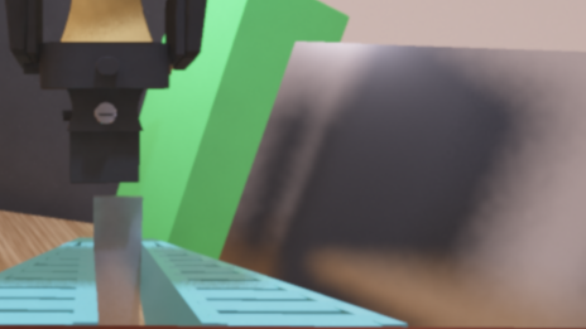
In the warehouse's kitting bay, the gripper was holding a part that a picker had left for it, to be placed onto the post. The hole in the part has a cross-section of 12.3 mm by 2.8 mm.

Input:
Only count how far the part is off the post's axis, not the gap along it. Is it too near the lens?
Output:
Yes
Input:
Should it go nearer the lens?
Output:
No
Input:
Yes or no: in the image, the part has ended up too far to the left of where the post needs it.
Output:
Yes
